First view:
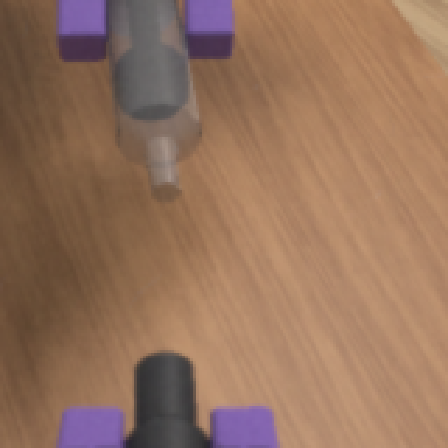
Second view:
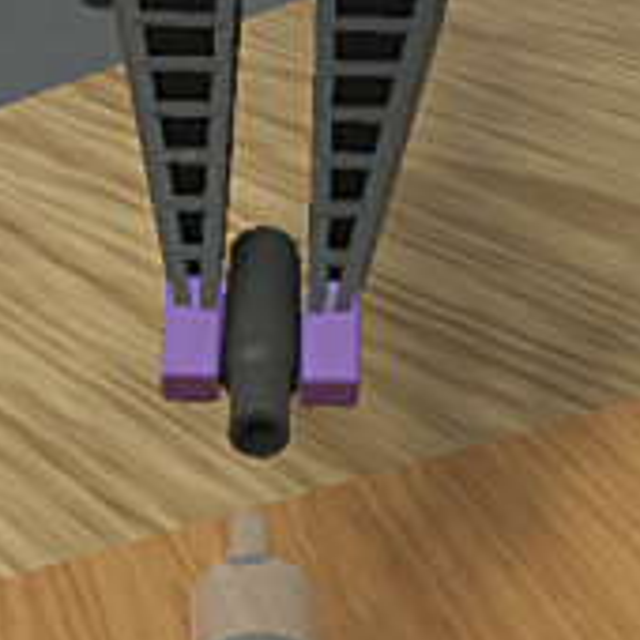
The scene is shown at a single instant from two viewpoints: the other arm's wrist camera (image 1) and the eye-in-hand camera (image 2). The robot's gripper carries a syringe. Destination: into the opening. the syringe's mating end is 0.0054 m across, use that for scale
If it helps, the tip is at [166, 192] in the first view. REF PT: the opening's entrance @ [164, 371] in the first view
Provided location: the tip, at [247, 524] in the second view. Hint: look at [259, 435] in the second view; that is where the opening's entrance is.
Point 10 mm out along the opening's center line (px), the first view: [162, 318]
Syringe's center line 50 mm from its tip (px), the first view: [141, 5]
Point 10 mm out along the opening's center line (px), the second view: [257, 484]
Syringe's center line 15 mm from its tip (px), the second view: [253, 612]
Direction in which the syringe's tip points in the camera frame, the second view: [-0.04, -0.59, 0.81]
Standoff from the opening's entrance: 28 mm
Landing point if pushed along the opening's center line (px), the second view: [252, 381]
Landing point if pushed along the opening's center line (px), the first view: [171, 326]

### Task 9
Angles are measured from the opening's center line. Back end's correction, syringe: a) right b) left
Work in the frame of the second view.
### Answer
b

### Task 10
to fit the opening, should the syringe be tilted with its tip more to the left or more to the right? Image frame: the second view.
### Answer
right

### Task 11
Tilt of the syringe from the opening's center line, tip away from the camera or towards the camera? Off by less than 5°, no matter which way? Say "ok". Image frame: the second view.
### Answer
ok

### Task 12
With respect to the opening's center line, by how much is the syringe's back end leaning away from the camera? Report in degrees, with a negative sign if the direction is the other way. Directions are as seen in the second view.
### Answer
-3

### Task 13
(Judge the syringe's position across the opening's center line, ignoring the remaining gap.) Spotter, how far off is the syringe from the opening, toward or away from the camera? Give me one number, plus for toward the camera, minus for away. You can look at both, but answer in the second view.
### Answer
+9 mm

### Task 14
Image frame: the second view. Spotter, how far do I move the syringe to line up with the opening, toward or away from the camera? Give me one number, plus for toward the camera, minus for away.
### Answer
-9 mm

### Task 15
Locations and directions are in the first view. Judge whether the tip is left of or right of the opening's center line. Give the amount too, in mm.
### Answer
Right, 1 mm

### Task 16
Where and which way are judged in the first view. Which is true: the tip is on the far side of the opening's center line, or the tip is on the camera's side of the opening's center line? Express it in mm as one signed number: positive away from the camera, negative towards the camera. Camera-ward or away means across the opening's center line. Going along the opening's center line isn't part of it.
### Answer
-9
